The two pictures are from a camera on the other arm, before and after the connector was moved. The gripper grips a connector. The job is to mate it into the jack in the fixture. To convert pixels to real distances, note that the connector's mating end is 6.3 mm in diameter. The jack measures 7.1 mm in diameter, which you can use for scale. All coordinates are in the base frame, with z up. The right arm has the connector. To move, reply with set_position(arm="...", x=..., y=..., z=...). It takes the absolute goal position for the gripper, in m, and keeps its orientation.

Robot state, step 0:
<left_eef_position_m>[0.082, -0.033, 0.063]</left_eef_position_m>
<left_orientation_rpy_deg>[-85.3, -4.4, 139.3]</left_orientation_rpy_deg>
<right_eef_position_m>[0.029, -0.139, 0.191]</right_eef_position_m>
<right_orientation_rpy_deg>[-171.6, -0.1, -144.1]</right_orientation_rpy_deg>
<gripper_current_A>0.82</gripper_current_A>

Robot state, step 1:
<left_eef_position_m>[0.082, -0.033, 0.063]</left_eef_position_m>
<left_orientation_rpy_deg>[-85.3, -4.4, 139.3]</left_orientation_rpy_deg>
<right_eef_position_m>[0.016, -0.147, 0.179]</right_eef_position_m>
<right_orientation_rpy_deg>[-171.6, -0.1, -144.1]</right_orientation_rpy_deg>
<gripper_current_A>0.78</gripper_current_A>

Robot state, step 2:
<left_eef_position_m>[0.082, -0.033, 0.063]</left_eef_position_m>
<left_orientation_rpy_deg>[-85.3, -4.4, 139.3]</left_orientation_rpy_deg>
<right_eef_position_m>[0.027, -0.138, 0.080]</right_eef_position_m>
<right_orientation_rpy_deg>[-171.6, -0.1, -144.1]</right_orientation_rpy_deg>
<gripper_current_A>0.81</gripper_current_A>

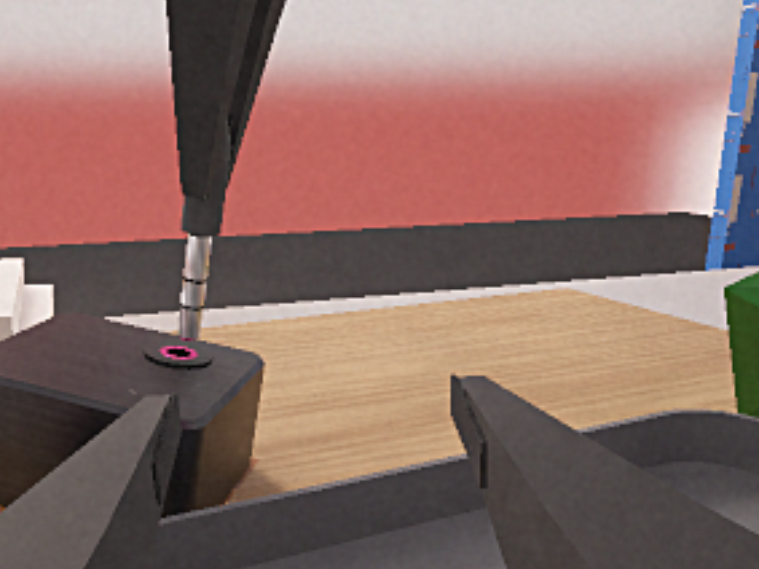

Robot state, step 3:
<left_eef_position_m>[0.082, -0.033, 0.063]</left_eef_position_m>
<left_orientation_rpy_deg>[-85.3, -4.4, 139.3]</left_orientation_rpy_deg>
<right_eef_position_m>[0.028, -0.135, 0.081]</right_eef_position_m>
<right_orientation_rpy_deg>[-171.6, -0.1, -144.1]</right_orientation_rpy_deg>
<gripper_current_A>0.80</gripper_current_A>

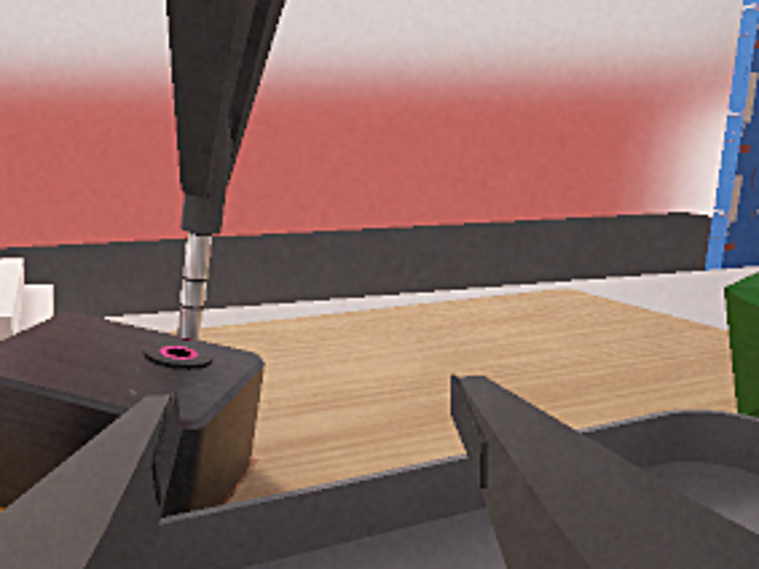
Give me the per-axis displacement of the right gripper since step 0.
[-0.001, 0.004, -0.110]
